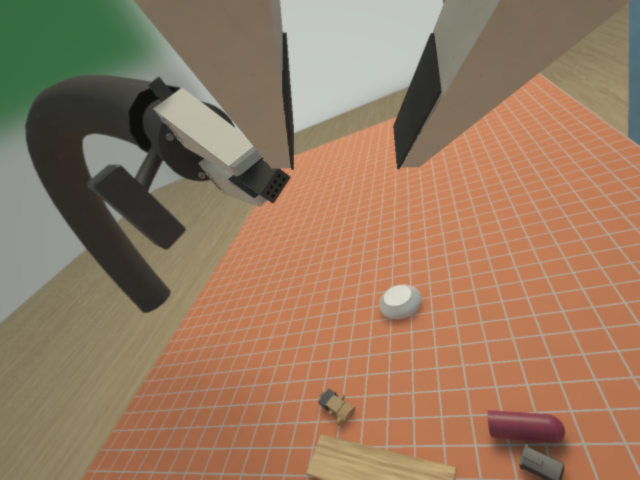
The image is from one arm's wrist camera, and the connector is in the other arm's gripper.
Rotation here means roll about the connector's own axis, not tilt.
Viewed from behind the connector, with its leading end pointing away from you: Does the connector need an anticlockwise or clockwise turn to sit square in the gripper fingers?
Anticlockwise
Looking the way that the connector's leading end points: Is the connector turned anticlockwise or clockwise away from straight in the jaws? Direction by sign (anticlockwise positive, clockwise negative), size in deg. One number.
-18
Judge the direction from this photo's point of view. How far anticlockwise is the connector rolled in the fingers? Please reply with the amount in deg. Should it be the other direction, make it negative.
18
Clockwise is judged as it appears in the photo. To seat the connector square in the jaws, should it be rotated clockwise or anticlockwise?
Clockwise
